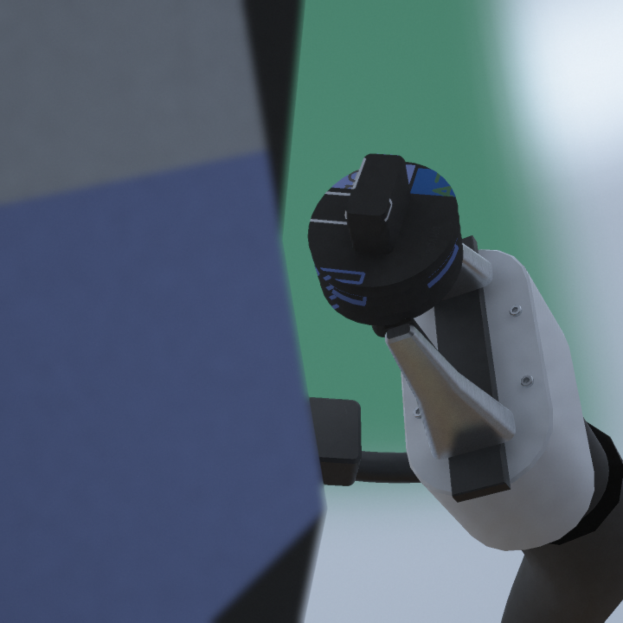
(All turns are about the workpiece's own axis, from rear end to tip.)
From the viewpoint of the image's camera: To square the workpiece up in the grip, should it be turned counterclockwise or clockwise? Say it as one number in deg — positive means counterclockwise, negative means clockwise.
17

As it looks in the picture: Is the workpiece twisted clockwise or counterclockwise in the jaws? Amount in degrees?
clockwise, 17°
